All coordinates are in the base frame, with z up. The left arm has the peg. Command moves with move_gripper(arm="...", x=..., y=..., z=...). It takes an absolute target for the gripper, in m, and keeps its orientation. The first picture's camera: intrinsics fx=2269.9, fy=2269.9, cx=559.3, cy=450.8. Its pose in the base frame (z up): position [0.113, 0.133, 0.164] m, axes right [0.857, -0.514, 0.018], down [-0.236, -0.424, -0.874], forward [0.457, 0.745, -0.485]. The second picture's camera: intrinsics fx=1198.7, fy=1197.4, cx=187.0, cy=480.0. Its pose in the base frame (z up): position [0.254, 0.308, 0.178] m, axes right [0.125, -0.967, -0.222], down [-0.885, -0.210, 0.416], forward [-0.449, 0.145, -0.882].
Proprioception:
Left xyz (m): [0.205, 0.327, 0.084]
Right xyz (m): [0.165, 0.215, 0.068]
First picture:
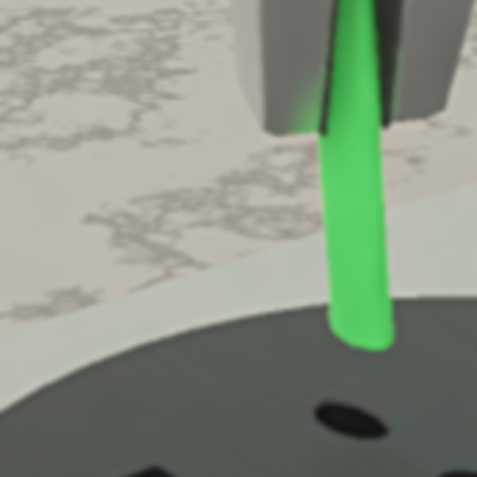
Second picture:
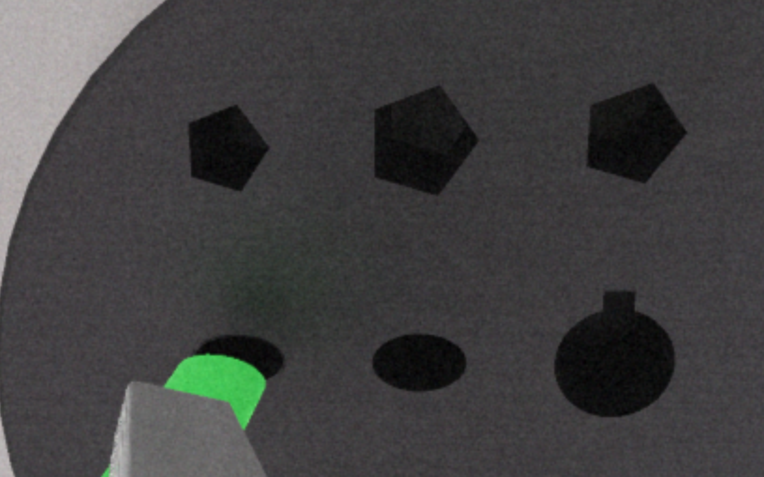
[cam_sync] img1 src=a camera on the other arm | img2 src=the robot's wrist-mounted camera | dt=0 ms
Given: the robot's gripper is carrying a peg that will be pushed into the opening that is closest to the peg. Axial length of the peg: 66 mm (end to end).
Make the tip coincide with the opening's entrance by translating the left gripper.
move_gripper(arm="left", x=0.203, y=0.327, z=0.075)
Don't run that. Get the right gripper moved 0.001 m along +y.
move_gripper(arm="right", x=0.165, y=0.216, z=0.068)
